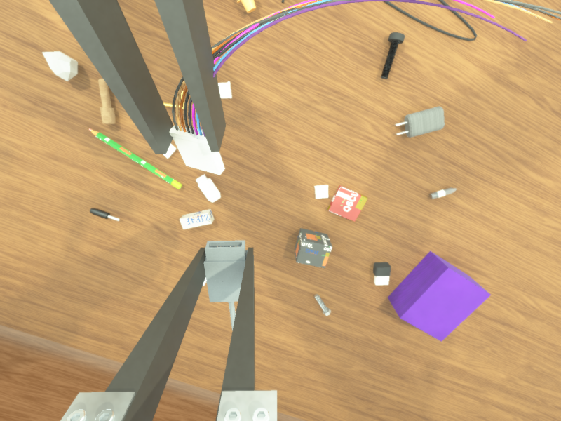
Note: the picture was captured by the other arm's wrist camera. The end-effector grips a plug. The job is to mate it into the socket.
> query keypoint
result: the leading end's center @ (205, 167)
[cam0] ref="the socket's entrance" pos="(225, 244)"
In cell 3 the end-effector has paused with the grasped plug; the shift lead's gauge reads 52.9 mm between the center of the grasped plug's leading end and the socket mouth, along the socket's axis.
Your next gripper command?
Tilt the plug's rear end 11 degrees to the right and 22 degrees further from the camera, pivoting on its leading end. Twist it 28 degrees anticlockwise, as seen from its rear end. Move the plug 5.8 mm to the right and 12.2 mm further from the camera. Then slide it straight in.
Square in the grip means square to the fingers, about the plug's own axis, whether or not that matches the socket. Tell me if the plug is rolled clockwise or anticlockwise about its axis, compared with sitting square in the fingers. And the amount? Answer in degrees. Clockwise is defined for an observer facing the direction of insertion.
22 degrees clockwise
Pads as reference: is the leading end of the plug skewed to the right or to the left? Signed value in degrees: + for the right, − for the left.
0
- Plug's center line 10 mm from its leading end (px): (198, 150)
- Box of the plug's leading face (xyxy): [185, 159, 225, 175]
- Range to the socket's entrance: 16.8 cm
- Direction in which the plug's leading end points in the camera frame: [0.09, 0.61, 0.79]
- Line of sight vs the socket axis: 55 degrees
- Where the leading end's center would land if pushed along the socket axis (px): (216, 258)
